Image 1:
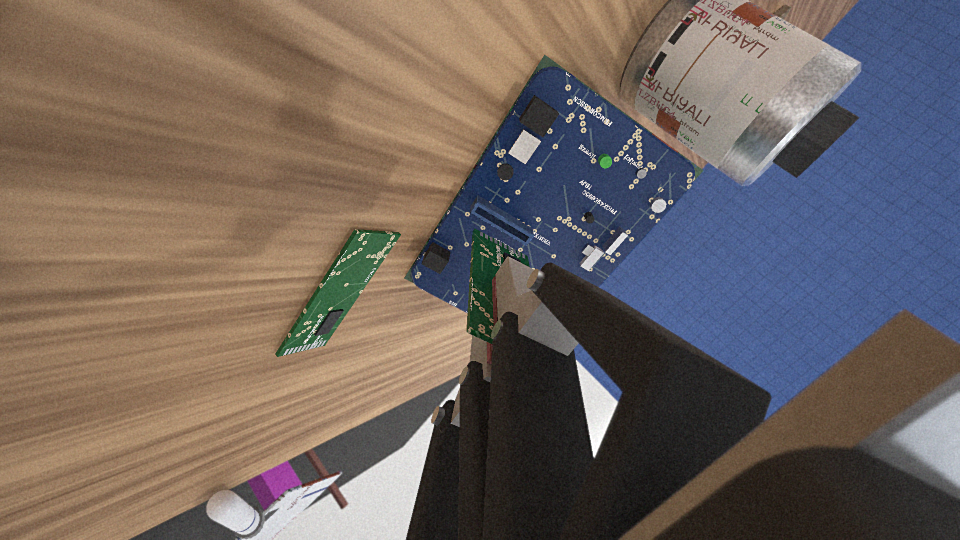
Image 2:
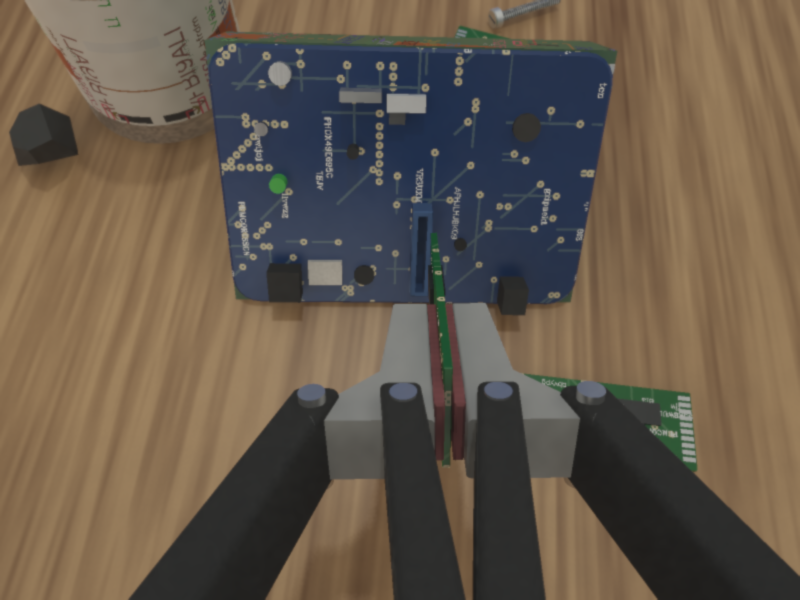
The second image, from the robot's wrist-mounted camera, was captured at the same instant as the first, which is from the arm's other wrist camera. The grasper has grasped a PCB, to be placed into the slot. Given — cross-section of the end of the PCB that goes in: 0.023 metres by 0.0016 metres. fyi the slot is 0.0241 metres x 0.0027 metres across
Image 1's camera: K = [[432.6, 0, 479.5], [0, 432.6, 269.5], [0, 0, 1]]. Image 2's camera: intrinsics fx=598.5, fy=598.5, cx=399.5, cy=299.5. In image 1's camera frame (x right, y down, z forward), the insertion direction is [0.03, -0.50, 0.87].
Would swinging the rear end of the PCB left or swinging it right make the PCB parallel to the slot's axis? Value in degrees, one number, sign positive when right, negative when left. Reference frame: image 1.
-1
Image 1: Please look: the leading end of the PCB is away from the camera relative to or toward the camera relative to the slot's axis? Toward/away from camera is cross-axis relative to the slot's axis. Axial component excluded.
away
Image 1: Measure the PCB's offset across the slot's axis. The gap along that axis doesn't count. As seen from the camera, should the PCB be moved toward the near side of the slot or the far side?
near
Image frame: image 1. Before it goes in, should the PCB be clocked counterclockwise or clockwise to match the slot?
clockwise
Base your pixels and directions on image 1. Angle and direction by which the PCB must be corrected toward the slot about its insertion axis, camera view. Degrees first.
3° clockwise
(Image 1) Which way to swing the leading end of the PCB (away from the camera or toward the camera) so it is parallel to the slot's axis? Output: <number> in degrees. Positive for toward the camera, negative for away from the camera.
1
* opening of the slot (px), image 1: (502, 224)
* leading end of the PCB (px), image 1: (500, 243)
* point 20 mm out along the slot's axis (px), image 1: (503, 247)
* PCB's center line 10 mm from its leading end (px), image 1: (501, 255)
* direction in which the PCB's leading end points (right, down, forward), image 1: [0.01, -0.48, 0.88]
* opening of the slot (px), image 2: (421, 255)
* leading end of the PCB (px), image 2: (433, 271)
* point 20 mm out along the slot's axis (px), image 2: (425, 287)
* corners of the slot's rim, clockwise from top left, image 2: (418, 216), (427, 216), (424, 292), (415, 292)
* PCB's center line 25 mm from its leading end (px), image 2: (437, 318)
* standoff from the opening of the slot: 11.8 mm
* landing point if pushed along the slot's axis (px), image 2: (430, 253)
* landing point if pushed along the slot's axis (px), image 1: (500, 230)
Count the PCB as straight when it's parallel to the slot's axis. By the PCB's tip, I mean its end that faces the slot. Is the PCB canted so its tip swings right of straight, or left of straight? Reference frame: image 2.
Right
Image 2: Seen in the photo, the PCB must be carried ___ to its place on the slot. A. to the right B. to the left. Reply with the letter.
B
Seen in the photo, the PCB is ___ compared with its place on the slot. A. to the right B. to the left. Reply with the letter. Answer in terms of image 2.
A
